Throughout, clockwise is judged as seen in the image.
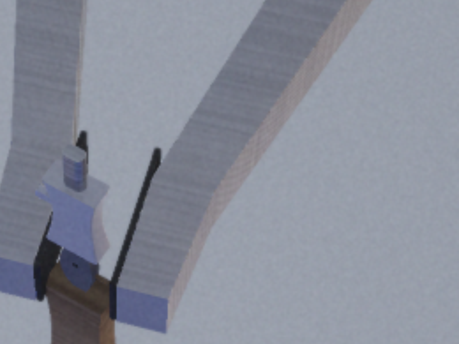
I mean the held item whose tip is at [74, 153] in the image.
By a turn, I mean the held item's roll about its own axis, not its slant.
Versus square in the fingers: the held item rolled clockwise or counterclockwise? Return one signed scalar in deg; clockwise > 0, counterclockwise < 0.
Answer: 16
